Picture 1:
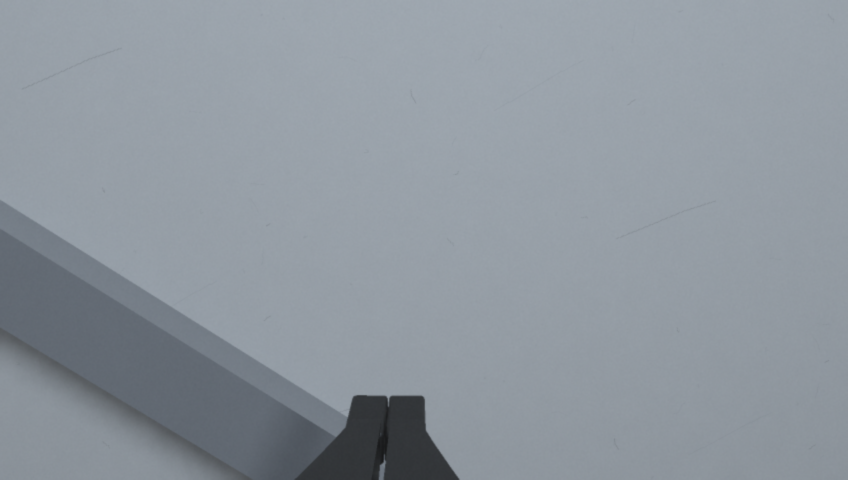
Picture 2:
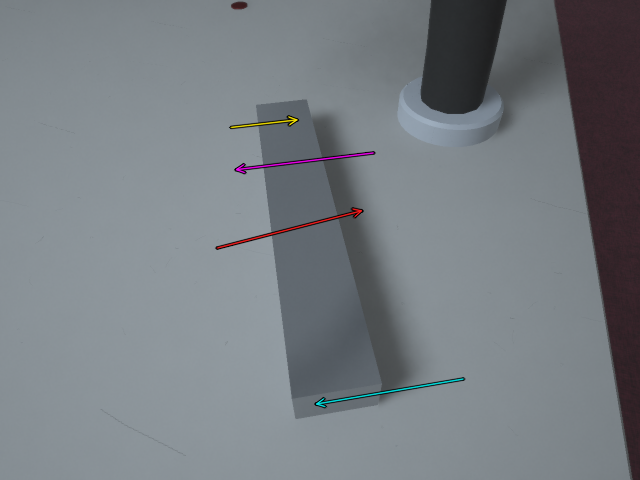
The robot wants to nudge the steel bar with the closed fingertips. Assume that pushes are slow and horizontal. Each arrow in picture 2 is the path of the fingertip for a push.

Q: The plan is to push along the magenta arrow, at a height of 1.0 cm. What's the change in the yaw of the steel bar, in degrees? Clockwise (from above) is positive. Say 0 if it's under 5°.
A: -27
